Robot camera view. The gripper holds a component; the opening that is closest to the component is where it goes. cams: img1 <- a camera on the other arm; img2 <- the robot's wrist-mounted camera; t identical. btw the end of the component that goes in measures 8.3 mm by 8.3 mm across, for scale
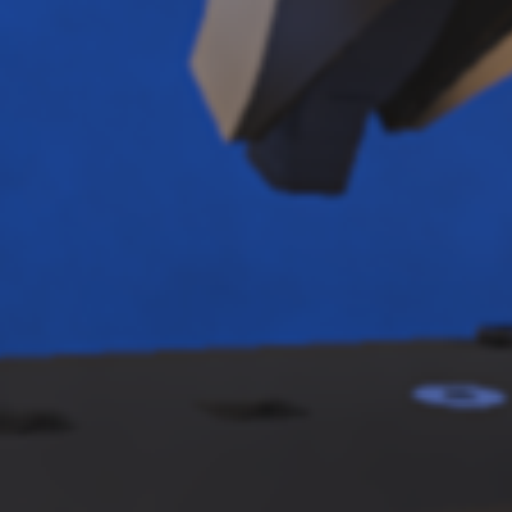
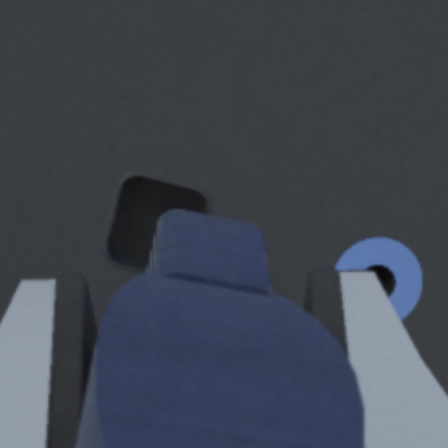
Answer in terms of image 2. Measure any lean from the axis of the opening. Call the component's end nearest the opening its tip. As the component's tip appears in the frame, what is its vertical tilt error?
Tip tilted up
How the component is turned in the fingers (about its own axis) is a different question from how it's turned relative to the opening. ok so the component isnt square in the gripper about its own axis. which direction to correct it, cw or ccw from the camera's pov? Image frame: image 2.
ccw
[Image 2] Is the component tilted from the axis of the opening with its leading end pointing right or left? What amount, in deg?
1° right
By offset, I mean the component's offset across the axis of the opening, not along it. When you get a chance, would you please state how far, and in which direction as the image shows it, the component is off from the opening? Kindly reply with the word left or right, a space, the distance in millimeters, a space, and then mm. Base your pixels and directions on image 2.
right 4.0 mm
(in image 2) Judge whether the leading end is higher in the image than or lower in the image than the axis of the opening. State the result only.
Lower
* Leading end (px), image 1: (294, 175)
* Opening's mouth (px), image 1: (251, 408)
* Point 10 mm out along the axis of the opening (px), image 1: (253, 306)
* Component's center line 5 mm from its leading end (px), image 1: (308, 127)
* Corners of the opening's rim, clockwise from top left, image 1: (189, 401), (274, 396), (313, 415), (226, 420)
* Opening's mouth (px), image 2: (156, 227)
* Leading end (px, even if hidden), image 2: (202, 260)
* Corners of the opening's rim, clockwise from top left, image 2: (122, 171), (211, 194), (189, 282), (102, 260)
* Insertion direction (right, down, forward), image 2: [-0.03, -0.21, 0.98]
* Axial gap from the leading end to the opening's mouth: 22.4 mm
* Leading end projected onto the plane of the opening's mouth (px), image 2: (196, 233)
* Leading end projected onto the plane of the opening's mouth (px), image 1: (286, 405)
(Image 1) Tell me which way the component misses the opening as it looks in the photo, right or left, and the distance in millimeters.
Right, 3.5 millimeters
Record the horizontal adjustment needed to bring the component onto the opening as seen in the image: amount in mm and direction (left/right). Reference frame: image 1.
3.5 mm left
